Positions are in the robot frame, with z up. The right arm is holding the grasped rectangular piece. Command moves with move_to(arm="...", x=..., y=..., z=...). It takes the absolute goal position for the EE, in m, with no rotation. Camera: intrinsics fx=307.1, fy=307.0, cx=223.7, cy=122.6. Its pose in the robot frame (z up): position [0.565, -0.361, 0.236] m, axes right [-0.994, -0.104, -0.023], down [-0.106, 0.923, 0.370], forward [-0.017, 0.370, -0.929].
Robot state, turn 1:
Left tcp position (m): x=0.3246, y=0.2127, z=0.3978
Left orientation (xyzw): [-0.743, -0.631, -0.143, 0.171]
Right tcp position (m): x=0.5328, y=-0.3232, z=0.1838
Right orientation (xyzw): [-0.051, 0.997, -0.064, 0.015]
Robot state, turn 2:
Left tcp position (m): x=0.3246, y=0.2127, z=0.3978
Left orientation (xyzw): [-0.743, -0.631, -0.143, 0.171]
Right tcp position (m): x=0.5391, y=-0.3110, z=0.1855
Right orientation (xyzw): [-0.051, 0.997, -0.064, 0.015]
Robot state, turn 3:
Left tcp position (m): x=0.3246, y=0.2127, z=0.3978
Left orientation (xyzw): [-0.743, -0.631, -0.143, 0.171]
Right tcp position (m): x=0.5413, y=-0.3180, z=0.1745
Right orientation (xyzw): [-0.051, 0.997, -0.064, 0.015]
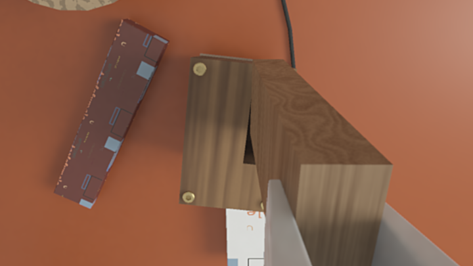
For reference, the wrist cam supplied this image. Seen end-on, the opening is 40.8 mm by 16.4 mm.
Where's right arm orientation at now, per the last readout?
[-0.051, 0.997, -0.064, 0.015]

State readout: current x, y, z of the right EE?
x=0.5413, y=-0.3180, z=0.1745

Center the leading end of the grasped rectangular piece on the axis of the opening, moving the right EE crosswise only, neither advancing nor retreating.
move_to(arm="right", x=0.5400, y=-0.2990, z=0.1774)
